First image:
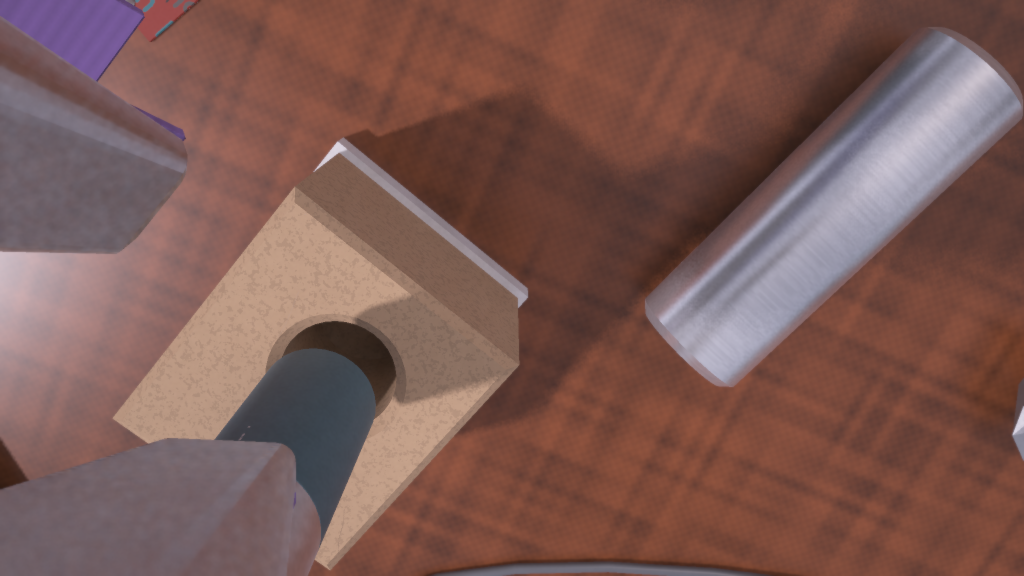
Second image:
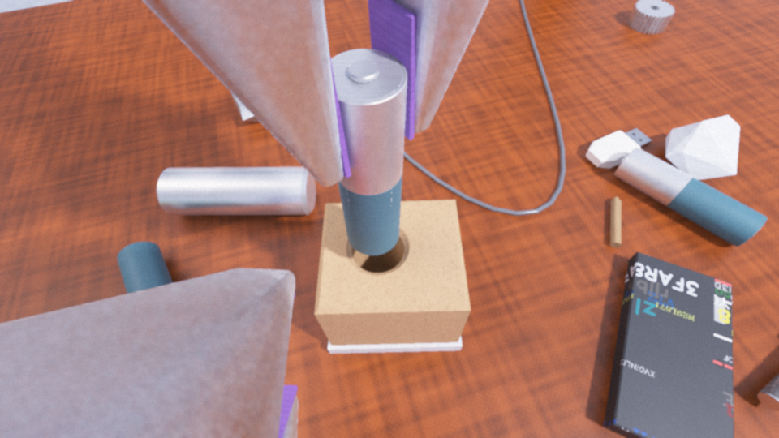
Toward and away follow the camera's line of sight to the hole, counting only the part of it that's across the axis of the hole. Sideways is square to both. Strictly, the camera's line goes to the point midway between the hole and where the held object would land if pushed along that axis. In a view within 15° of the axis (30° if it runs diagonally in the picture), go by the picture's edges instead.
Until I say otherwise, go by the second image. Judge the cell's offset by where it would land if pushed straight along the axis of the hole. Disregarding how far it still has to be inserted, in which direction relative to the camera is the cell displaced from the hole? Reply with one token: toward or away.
toward
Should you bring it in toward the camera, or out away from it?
Out away from it
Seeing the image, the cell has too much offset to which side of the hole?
The left
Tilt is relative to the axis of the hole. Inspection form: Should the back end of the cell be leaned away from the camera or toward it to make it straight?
The back end should be leaned 2° away from the camera.
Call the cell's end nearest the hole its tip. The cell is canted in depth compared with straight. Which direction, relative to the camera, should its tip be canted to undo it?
Toward the camera
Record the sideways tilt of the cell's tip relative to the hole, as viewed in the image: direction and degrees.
Left, 2°
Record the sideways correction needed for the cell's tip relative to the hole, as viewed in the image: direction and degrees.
Right, 2°
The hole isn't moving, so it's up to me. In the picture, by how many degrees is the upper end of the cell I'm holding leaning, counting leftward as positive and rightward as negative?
-2°
